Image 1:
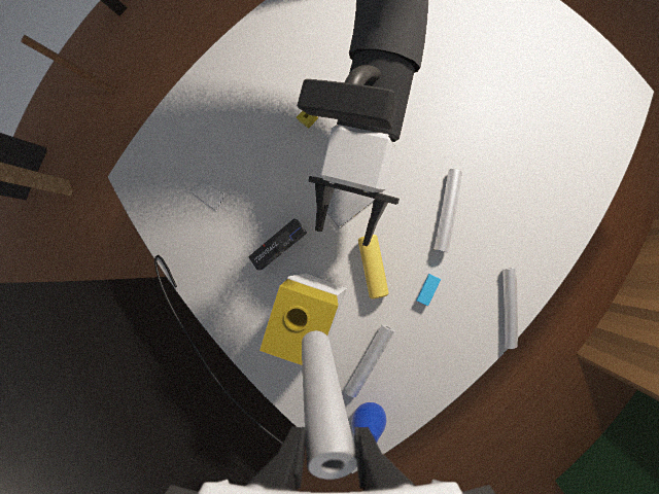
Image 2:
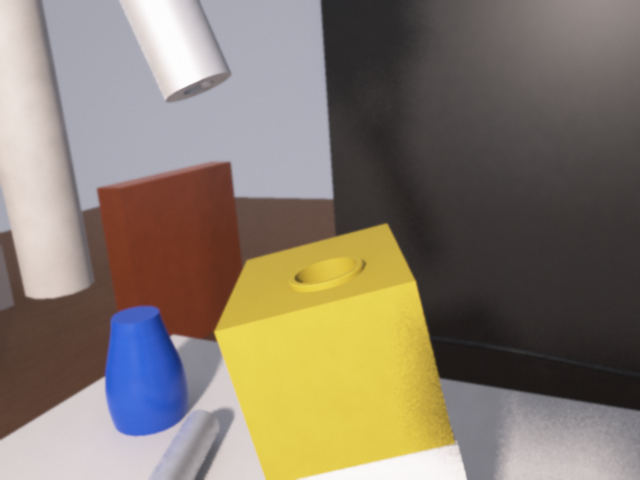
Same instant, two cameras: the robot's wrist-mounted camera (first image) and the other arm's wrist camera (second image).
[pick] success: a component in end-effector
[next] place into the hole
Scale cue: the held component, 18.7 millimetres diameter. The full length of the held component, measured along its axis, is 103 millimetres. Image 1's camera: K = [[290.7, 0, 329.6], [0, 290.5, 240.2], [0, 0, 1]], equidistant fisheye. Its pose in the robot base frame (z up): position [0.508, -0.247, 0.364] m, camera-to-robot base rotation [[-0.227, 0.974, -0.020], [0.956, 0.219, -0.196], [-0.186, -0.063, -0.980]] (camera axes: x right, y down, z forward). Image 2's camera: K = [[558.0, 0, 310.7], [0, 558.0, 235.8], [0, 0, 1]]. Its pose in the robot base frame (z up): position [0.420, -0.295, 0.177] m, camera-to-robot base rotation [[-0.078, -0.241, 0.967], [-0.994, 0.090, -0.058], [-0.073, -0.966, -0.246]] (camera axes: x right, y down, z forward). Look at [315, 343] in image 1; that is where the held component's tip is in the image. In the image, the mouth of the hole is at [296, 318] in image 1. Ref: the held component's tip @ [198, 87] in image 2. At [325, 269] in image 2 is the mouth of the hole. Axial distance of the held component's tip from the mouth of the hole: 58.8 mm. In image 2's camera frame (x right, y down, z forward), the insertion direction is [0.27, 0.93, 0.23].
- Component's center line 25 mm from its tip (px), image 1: [317, 362]
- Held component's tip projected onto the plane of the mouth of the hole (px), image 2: [263, 291]
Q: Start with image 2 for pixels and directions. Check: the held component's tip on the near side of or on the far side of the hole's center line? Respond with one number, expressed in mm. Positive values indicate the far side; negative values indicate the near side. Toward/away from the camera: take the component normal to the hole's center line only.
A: -2.7
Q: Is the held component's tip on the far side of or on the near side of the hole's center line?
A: Near side
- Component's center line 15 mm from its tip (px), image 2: [174, 33]
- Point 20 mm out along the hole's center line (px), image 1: [293, 325]
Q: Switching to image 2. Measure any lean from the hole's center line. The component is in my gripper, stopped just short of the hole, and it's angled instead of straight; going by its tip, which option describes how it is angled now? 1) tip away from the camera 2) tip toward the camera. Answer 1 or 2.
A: 2
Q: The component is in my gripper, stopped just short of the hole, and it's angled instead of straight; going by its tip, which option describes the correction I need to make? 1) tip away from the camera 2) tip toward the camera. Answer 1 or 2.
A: 1
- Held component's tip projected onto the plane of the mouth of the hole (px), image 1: [318, 320]
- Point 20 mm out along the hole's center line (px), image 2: [306, 205]
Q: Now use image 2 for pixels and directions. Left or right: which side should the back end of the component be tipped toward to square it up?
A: Right
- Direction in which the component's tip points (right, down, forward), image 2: [0.40, 0.91, 0.14]
